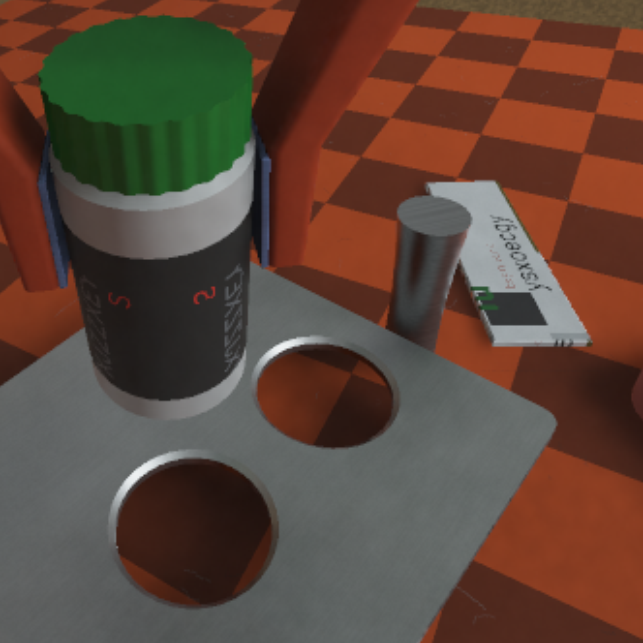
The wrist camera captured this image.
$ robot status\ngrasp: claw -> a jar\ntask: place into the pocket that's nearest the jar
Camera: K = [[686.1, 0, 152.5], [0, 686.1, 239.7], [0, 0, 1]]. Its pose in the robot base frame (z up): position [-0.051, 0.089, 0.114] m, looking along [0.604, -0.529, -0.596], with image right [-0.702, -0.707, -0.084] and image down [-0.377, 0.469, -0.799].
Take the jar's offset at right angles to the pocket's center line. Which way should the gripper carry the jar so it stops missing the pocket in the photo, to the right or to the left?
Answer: It should carry it to the right.
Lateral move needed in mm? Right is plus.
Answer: 1.7 mm
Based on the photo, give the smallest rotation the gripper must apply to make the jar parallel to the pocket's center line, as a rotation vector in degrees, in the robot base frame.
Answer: [4, 6, 0]
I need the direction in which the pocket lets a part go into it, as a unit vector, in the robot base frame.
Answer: [0.00, 0.00, -1.00]
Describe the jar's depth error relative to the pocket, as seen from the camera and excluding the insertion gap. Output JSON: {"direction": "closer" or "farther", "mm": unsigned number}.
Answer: {"direction": "farther", "mm": 13.4}
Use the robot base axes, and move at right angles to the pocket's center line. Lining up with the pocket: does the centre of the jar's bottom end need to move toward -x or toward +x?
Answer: -x
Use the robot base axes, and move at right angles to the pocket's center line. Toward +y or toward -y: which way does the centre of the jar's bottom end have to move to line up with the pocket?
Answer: +y
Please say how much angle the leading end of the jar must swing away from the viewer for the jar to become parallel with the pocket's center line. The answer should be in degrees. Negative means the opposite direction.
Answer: -7
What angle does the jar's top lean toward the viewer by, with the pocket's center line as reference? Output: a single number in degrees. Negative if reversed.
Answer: 7
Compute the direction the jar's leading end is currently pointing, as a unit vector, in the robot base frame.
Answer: [0.10, -0.07, -0.99]
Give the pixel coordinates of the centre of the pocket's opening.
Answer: (192, 521)
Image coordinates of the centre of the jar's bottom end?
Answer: (169, 358)
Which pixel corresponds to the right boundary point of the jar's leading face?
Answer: (235, 352)
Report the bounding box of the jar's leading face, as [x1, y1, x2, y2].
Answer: [103, 307, 236, 416]
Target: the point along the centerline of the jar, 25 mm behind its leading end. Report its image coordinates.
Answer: (162, 280)
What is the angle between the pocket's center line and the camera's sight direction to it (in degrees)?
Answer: 31
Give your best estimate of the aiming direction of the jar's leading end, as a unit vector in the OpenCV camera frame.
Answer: [0.07, 0.72, 0.69]
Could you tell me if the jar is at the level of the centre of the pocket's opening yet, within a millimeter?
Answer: No
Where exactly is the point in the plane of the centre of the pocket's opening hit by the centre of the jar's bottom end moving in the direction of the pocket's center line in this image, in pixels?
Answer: (180, 473)
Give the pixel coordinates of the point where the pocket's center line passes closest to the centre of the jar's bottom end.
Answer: (181, 405)
